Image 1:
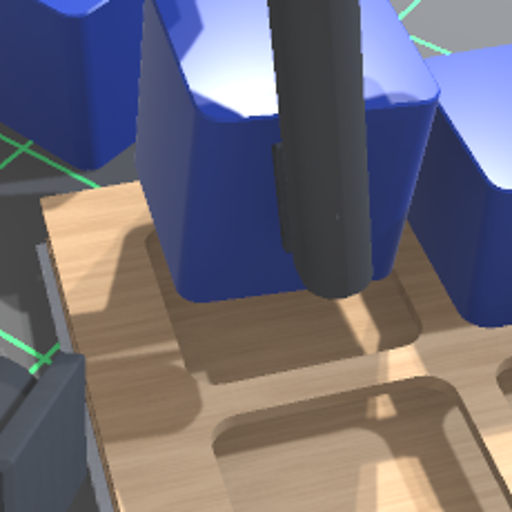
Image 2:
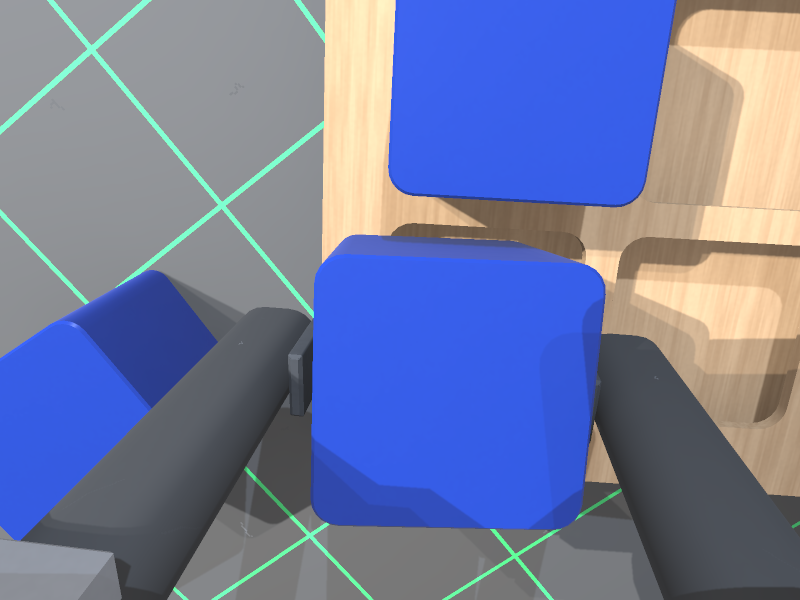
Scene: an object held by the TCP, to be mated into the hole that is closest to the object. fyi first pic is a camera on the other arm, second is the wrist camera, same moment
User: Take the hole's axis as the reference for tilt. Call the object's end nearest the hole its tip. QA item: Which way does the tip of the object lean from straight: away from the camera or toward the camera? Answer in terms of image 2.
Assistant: The tip leans 4° away from the camera.
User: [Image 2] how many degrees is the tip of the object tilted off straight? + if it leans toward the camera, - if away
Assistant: -4°
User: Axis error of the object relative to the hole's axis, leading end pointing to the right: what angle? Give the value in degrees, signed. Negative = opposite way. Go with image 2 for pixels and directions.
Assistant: -5
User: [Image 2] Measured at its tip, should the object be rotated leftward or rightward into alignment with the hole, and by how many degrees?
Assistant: Rightward, 5°
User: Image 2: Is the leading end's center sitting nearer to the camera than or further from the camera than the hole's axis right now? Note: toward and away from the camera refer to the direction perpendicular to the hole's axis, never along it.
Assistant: nearer
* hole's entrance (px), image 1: [279, 282]
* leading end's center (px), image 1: [260, 215]
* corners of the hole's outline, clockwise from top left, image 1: [139, 228], [353, 190], [431, 341], [193, 390]
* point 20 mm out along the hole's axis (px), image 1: [281, 177]
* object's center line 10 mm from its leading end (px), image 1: [268, 164]
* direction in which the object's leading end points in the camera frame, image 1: [-0.12, 0.66, 0.74]
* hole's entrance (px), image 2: [479, 322]
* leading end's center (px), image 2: [430, 332]
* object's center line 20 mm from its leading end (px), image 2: [442, 367]
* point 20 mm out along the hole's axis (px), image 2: [491, 364]
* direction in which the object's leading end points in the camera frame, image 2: [-0.03, -0.18, 0.98]
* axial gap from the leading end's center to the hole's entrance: 6 mm
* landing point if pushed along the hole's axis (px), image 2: [429, 321]
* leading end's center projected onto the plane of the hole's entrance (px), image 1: [260, 244]
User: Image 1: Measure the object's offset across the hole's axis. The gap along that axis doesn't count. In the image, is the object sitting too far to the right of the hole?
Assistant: No
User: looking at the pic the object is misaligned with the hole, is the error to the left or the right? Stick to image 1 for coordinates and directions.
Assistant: to the left
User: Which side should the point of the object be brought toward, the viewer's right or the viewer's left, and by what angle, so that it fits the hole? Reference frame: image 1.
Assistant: The viewer's right, 6°
